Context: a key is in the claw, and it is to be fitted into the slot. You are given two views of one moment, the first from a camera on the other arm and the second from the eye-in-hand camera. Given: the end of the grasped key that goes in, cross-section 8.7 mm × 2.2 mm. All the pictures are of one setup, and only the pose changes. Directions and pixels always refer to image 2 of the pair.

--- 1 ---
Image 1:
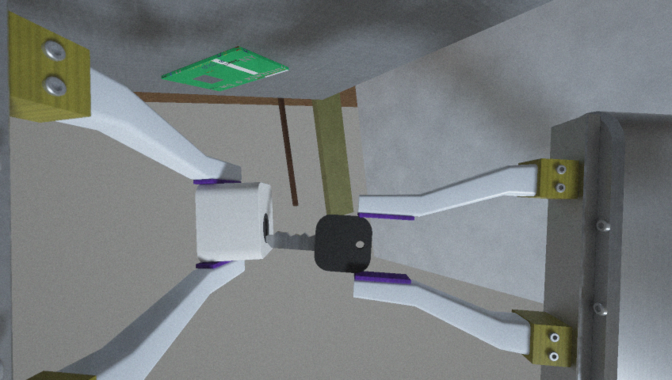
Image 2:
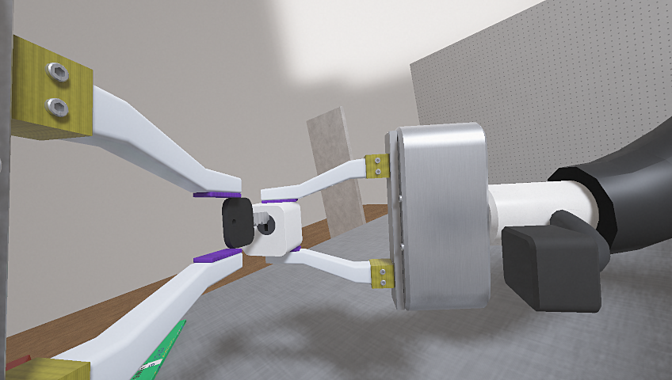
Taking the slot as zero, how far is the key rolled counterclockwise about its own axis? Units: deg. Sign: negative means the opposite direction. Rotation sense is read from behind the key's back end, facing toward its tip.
3
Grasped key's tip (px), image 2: [267, 217]
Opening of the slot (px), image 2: [265, 224]

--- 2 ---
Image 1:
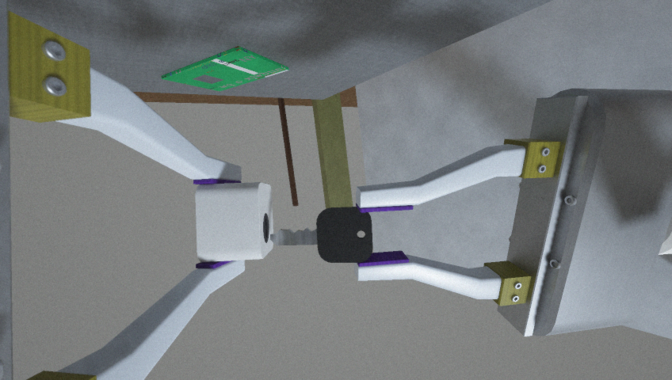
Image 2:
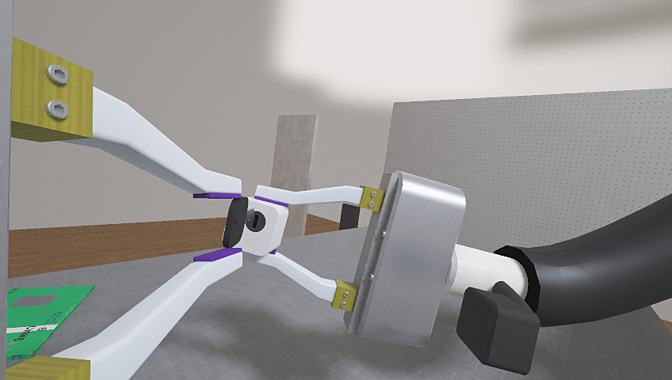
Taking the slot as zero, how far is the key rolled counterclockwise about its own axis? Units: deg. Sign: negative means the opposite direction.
4
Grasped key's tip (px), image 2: [252, 213]
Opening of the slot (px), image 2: [255, 221]

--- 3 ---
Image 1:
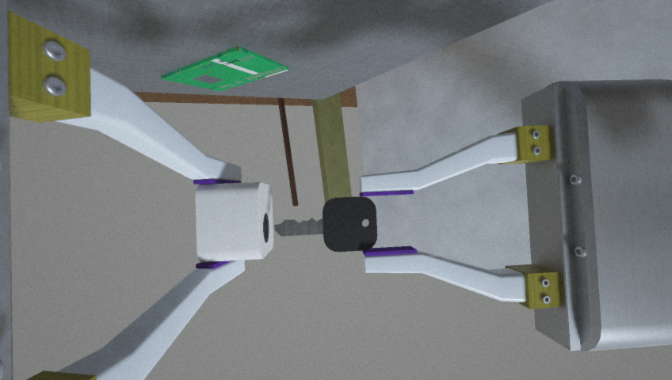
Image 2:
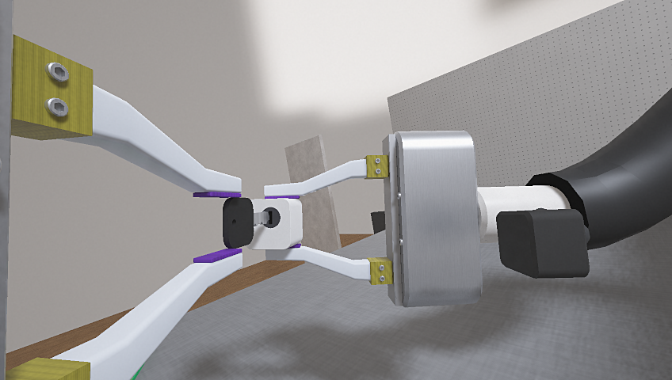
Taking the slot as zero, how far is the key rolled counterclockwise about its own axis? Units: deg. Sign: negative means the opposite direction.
0
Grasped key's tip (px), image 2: [267, 217]
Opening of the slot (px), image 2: [270, 217]

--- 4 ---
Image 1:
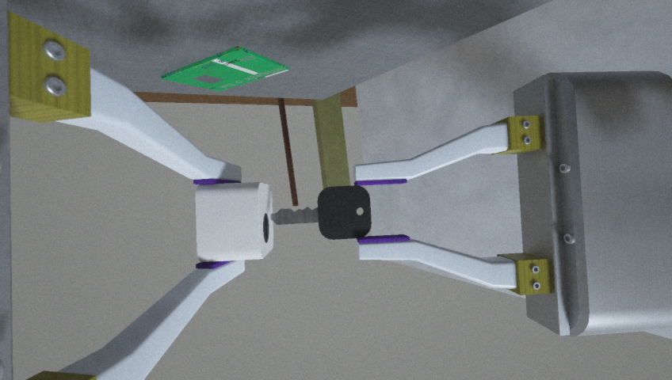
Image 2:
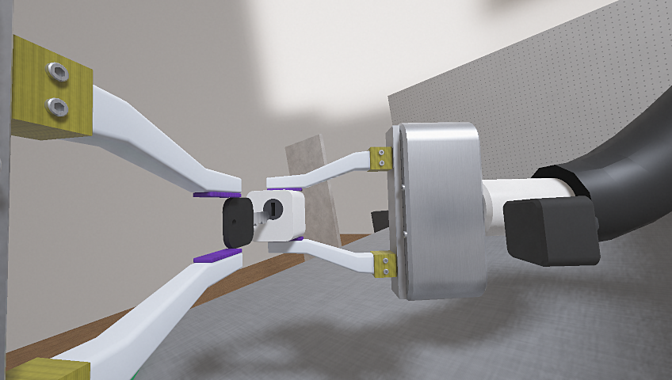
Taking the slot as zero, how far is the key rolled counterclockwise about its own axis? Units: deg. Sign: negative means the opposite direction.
0
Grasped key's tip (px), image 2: [267, 217]
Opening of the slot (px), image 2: [273, 209]
